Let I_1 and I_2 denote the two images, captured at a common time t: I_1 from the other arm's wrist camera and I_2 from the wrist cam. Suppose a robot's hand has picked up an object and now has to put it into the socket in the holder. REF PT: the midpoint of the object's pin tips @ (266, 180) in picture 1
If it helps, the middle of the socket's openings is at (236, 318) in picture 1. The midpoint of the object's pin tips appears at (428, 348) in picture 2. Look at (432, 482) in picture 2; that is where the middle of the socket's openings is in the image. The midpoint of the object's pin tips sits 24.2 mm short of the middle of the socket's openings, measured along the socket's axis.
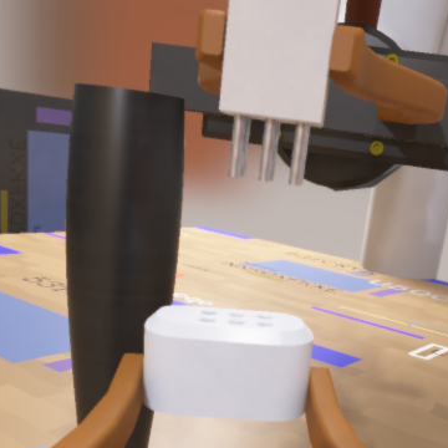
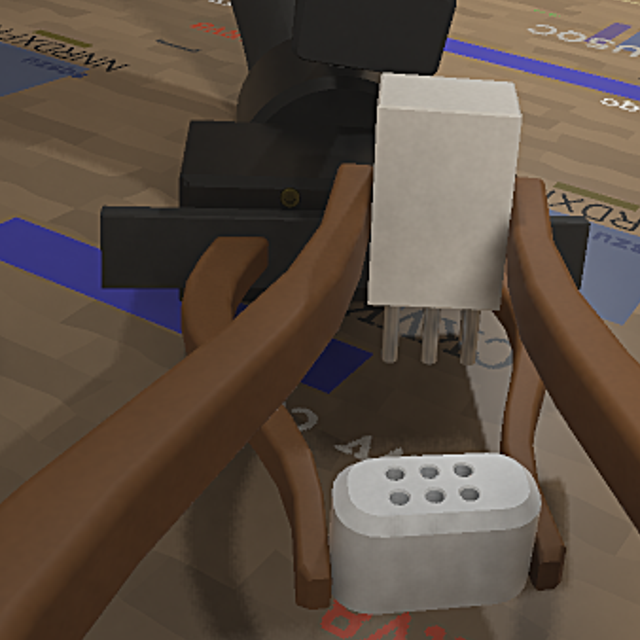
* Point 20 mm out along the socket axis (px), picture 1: (245, 204)
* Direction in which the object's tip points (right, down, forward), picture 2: [-0.11, 0.89, 0.44]
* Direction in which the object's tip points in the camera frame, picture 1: [-0.13, 0.94, 0.32]
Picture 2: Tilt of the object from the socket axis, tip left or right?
Right
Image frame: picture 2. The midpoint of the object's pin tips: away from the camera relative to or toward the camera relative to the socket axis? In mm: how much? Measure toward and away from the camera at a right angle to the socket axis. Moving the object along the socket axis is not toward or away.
Toward, 2.2 mm
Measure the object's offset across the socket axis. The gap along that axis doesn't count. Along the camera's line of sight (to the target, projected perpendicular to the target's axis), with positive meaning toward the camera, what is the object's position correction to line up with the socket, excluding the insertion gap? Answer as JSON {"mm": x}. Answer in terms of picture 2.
{"mm": -2.2}
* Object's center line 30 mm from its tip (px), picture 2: (445, 140)
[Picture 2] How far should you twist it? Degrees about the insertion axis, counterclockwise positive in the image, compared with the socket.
+9
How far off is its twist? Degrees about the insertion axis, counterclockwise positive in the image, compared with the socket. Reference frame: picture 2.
-9
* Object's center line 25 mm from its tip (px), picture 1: (285, 17)
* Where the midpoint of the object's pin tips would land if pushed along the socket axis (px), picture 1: (254, 317)
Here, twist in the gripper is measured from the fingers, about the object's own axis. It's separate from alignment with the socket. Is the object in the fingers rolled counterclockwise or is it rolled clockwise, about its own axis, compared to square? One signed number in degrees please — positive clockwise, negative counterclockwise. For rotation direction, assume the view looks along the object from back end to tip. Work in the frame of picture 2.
-3
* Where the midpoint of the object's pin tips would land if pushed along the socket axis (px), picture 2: (411, 491)
